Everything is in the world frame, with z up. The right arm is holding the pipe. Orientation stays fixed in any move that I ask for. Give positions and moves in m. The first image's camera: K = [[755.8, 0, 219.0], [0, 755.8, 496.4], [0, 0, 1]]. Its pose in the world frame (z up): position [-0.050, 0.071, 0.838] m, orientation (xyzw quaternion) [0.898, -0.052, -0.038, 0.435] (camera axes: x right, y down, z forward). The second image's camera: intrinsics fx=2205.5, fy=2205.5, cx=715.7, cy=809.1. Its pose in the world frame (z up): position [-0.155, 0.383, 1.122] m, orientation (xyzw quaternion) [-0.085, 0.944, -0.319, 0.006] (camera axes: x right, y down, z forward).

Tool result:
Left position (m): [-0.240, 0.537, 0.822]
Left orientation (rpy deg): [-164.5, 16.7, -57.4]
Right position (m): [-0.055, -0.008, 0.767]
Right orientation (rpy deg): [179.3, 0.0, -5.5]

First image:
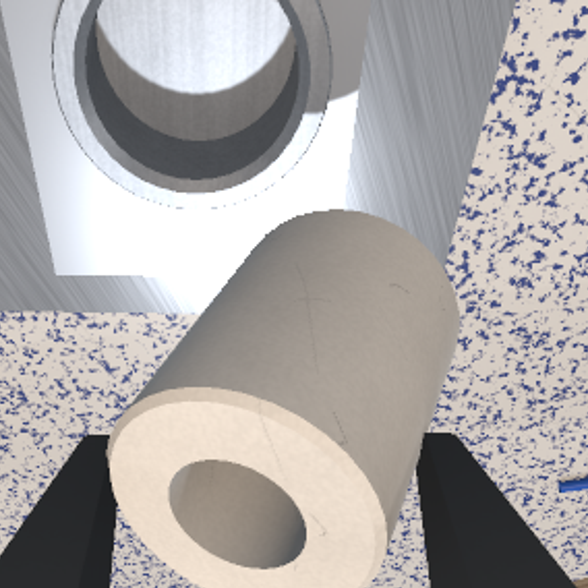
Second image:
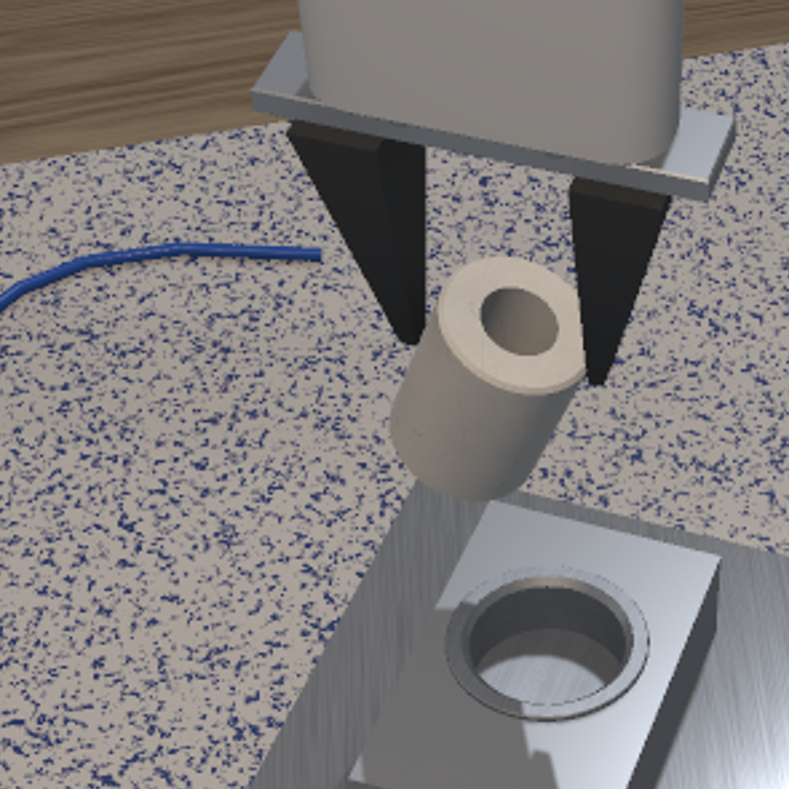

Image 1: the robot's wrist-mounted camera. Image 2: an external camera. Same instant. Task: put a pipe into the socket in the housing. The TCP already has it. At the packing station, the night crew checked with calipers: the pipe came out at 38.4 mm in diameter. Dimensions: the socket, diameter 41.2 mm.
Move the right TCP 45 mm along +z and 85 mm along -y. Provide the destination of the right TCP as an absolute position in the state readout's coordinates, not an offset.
[-0.055, -0.093, 0.812]
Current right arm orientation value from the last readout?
[179.3, 0.0, -5.5]
